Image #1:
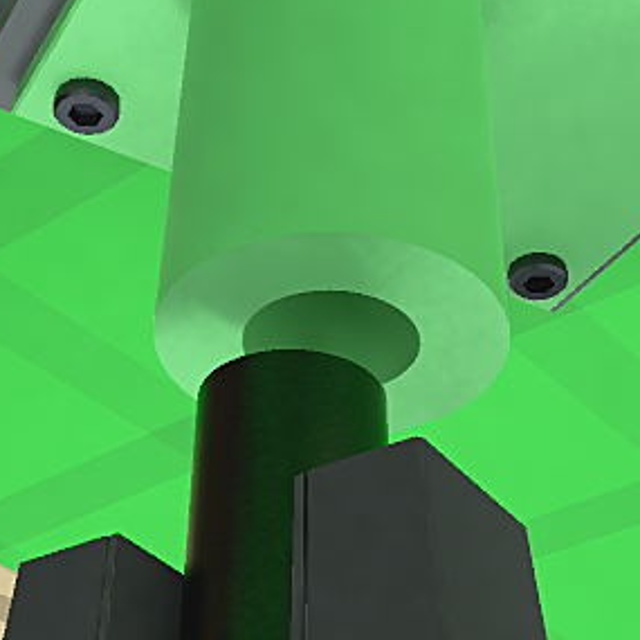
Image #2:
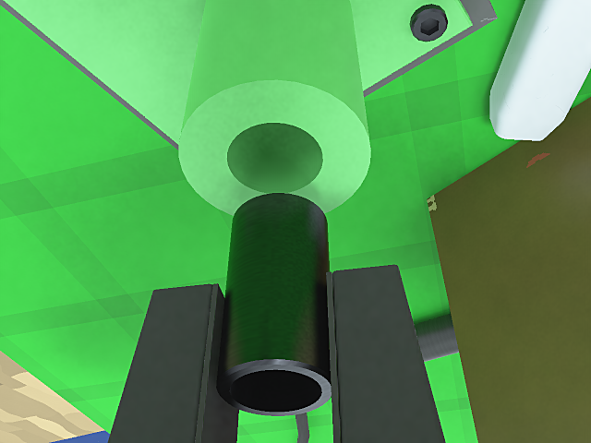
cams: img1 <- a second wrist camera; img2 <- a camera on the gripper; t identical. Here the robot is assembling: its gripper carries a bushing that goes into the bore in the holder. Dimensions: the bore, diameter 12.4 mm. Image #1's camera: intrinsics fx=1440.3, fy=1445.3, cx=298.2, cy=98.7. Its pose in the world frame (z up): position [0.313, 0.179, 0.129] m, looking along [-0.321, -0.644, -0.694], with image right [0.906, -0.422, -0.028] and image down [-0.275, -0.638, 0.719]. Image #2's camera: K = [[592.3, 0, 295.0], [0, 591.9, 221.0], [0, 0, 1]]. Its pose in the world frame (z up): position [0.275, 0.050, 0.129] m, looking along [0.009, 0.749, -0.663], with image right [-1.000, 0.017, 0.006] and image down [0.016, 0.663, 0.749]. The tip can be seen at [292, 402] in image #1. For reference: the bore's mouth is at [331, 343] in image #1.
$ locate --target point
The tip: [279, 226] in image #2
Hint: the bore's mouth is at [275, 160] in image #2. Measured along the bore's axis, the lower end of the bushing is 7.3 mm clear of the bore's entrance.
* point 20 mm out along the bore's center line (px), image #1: [326, 624]
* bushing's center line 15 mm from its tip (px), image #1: [286, 632]
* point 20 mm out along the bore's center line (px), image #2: [271, 287]
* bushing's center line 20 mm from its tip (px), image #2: [276, 369]
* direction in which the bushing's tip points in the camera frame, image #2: [0.00, -0.74, 0.67]
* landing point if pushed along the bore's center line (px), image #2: [280, 185]
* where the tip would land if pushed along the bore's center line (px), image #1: [295, 308]

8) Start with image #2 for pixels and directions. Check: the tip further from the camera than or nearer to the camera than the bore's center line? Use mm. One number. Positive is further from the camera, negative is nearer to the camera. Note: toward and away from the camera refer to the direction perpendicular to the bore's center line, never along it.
4.6

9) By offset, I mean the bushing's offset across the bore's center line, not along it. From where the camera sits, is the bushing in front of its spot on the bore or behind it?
behind

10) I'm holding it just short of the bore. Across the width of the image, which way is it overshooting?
To the right.

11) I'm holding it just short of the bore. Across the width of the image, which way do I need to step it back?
To the left.

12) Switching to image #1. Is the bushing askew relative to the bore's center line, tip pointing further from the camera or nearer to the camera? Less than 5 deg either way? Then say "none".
none

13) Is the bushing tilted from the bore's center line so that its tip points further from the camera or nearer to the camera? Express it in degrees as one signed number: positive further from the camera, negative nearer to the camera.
0
